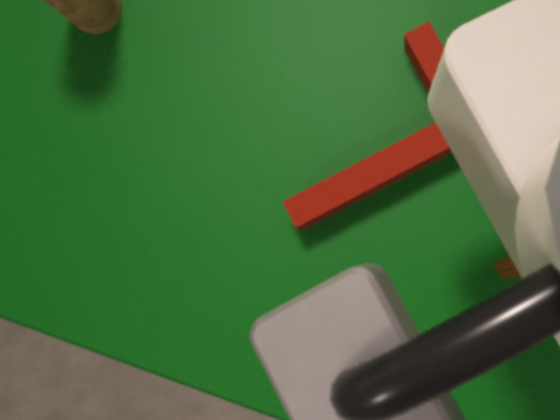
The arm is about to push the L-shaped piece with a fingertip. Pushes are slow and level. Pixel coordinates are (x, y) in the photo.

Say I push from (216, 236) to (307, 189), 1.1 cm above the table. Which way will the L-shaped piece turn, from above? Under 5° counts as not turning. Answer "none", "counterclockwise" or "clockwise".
none
